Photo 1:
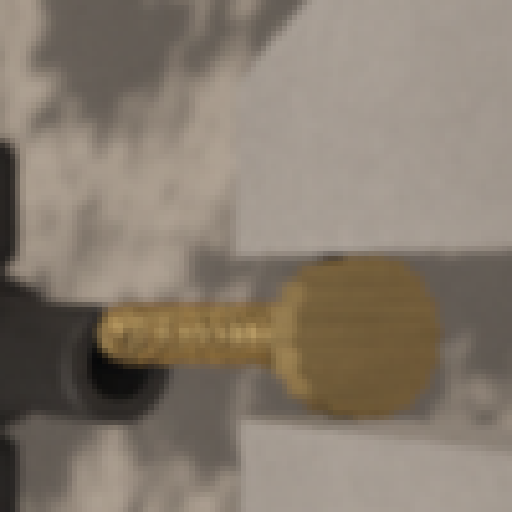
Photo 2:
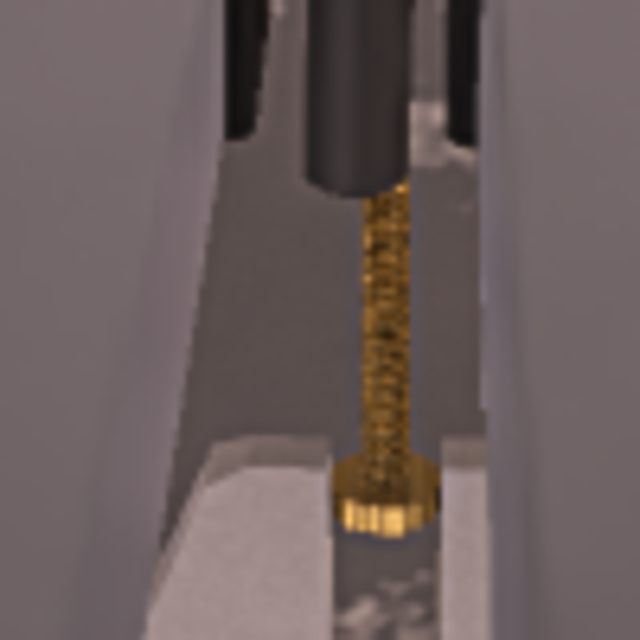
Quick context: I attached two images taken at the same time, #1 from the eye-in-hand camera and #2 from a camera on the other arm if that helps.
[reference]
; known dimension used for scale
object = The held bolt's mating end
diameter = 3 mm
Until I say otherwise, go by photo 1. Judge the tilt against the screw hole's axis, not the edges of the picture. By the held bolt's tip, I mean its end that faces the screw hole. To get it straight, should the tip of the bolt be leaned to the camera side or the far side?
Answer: Lean it 2° to the camera side.
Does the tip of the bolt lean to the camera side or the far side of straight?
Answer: It leans to the far side, by 2°.
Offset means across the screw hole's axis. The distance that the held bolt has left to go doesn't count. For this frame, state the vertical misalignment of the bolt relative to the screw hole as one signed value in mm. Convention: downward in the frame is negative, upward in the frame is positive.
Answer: +1.8 mm
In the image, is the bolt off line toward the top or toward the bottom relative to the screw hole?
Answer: Toward the top
